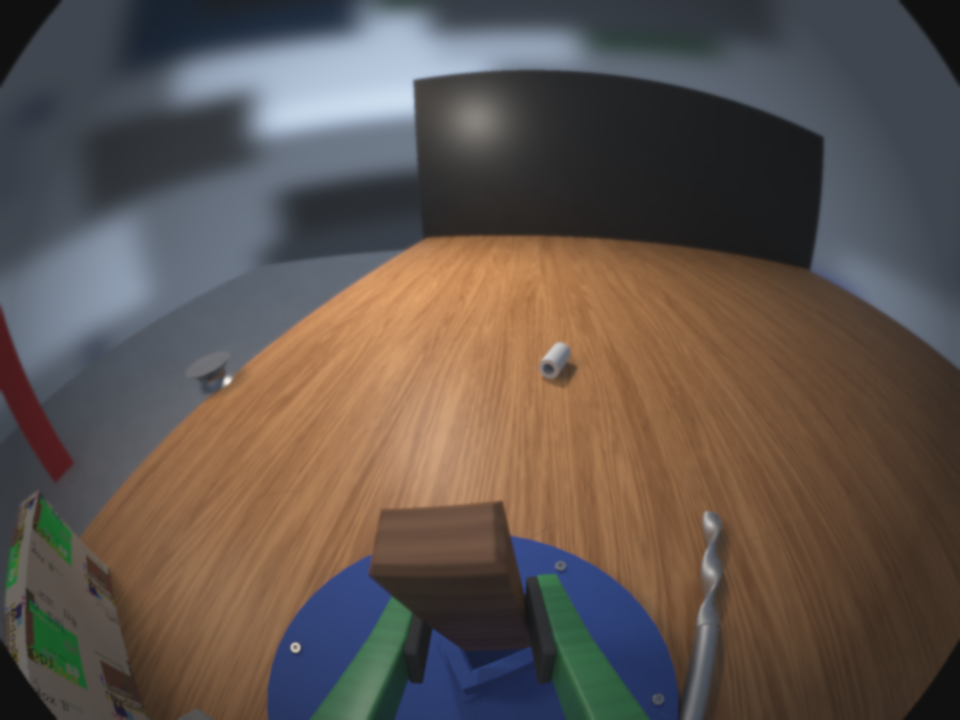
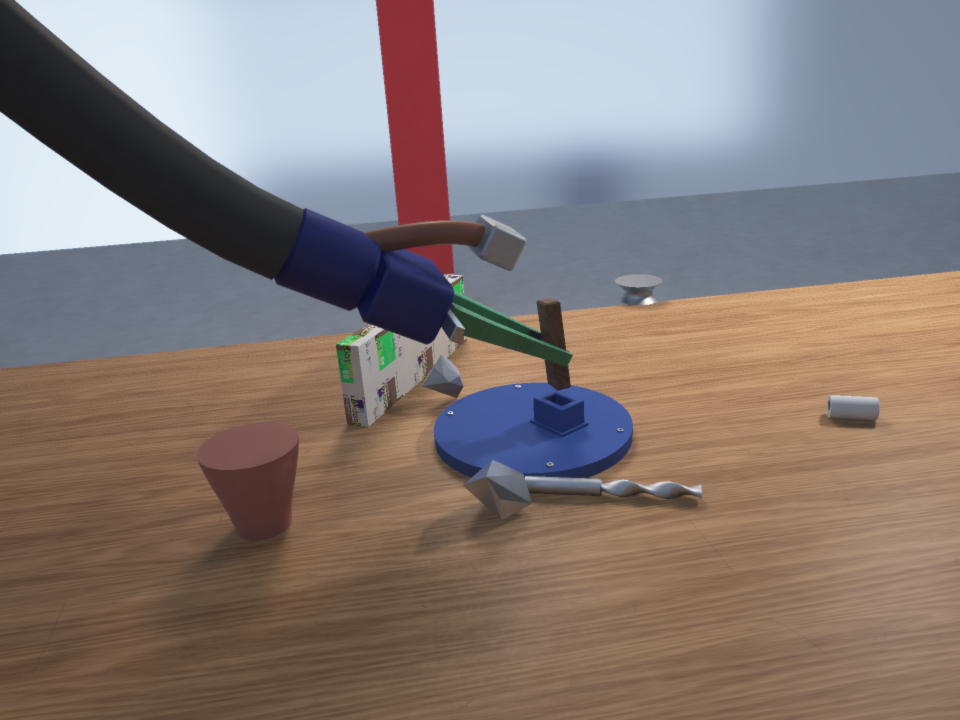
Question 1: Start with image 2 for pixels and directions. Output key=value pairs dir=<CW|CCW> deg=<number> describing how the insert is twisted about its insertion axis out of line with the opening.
dir=CW deg=23.0
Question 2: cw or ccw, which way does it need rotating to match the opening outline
ccw
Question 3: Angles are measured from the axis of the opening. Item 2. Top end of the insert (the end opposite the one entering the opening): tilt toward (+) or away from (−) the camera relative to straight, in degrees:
-5.9°
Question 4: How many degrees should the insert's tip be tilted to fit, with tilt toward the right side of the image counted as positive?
-6.0°
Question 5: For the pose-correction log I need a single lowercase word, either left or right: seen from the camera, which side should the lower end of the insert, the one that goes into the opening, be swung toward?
left
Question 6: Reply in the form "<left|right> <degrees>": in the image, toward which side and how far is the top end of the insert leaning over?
left 6.0
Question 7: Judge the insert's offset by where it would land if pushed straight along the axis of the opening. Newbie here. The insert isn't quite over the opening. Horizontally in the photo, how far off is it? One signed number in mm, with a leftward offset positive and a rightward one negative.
-0.8 mm
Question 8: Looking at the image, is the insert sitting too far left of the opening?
No
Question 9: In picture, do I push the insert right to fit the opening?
No
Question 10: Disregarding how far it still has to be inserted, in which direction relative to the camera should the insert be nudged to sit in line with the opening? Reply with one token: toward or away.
away
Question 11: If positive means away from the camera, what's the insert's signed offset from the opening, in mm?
-0.8 mm
